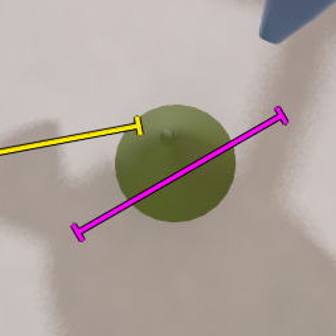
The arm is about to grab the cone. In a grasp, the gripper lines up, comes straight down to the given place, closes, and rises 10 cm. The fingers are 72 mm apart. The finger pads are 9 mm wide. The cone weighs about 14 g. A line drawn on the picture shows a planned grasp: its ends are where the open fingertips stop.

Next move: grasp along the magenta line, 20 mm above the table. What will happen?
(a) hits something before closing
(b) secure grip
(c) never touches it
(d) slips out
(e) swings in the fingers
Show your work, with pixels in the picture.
Open fingertips: [77, 232] and [281, 115]
Way in: clear.
The fingers overlap it by 8 mm from their tips.
They meet a corner or a slope.
That's too steep for friction to hold.
Answer: d
